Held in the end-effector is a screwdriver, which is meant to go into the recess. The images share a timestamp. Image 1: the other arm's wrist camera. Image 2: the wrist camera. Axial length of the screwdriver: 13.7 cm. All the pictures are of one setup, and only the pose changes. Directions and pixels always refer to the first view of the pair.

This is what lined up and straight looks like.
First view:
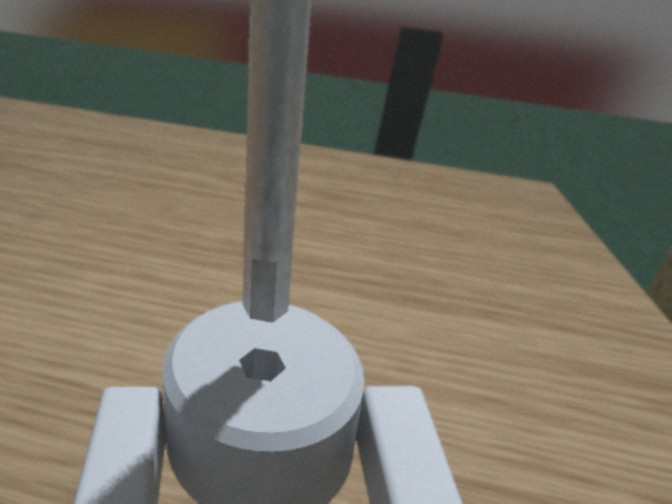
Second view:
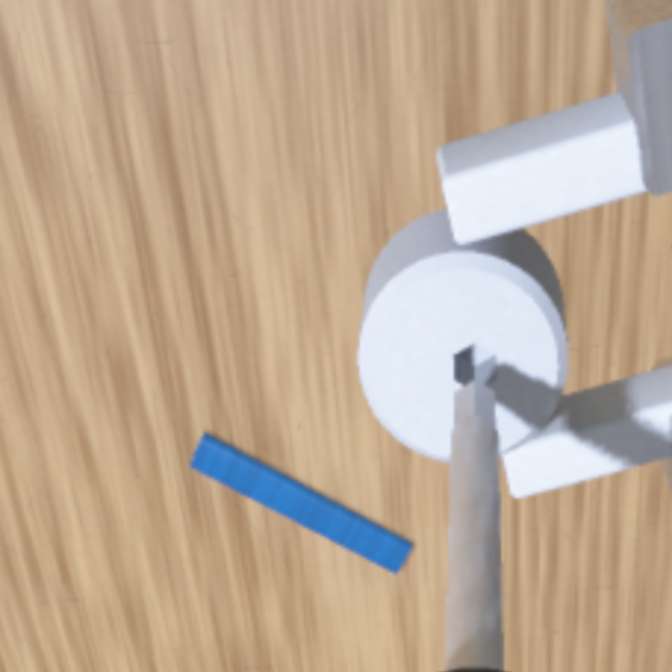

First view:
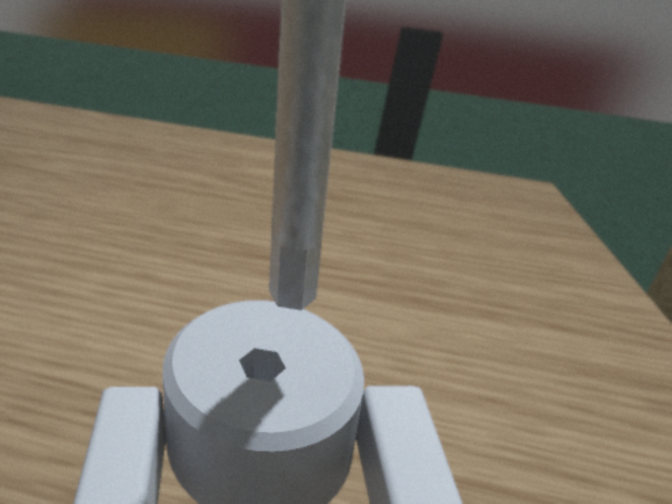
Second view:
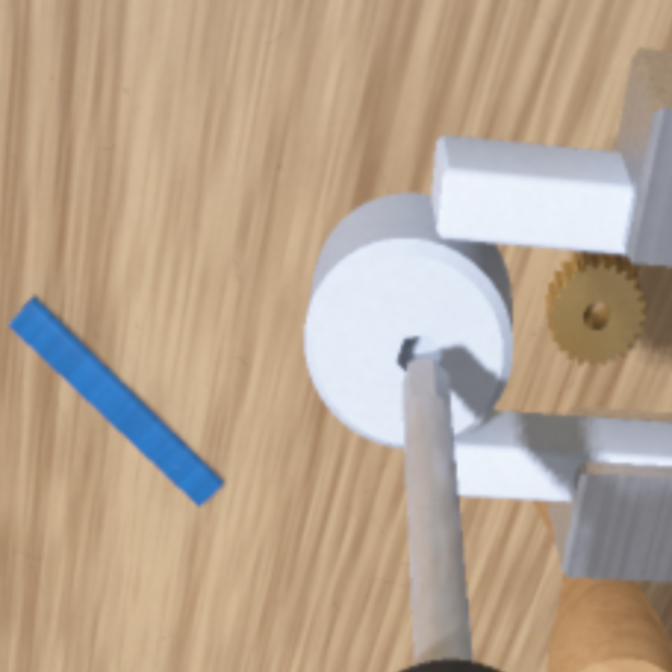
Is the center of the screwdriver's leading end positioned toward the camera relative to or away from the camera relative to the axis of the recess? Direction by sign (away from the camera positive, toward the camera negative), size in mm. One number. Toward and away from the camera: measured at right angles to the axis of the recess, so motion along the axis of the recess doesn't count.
-0.3
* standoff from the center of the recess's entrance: 12.6 mm

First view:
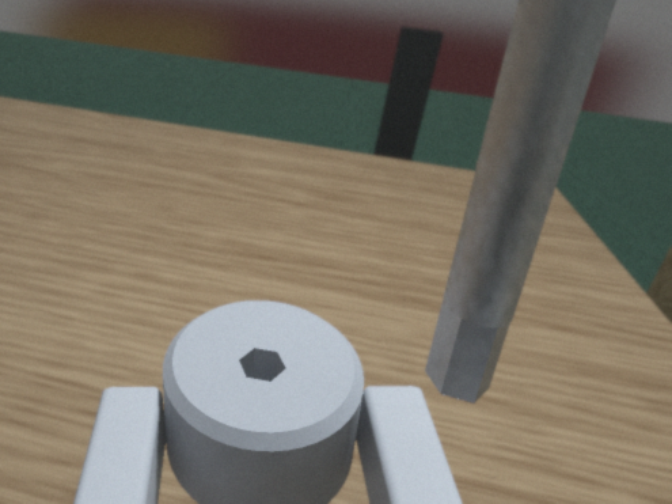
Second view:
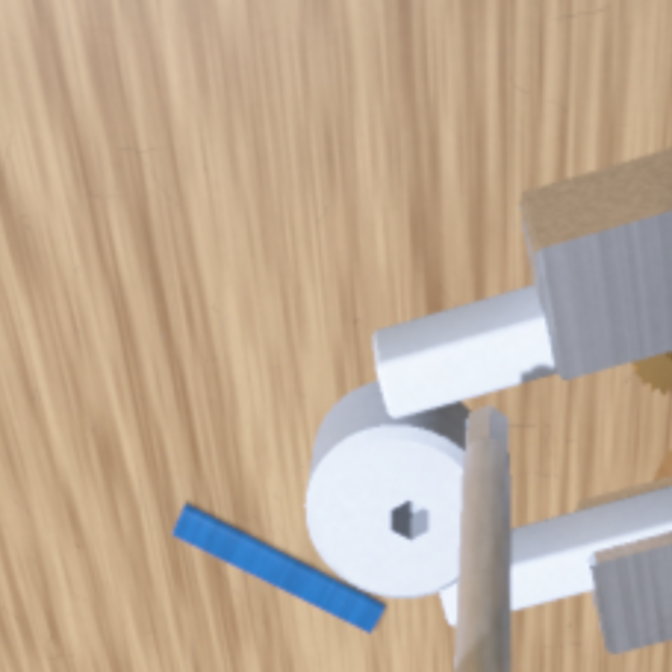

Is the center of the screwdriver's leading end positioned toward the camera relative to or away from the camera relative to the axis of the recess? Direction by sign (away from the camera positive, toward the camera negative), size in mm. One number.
-10.8
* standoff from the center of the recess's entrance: 13.7 mm
